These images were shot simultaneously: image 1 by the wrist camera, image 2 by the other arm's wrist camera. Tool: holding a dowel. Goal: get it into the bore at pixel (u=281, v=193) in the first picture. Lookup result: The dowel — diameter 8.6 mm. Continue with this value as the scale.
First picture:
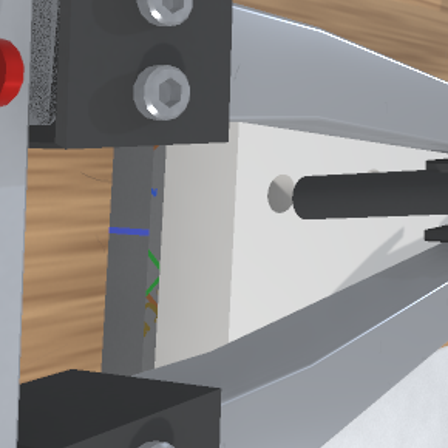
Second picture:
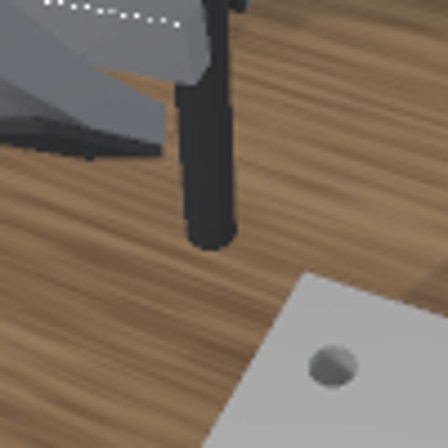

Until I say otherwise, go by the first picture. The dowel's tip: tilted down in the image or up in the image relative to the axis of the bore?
down

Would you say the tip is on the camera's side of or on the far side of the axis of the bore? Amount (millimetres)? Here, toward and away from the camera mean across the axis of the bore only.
22 mm to the camera's side
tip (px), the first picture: [306, 197]
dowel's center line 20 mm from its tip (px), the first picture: [395, 193]
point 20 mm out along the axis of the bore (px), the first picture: [355, 197]
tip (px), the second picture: [211, 232]
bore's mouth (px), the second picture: [332, 366]
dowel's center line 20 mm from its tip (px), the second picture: [206, 146]
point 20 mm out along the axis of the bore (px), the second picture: [328, 299]
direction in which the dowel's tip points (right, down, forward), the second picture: [-0.02, 0.69, 0.72]
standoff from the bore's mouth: 25 mm
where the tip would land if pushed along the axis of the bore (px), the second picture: [226, 320]
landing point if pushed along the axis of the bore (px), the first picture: [204, 192]
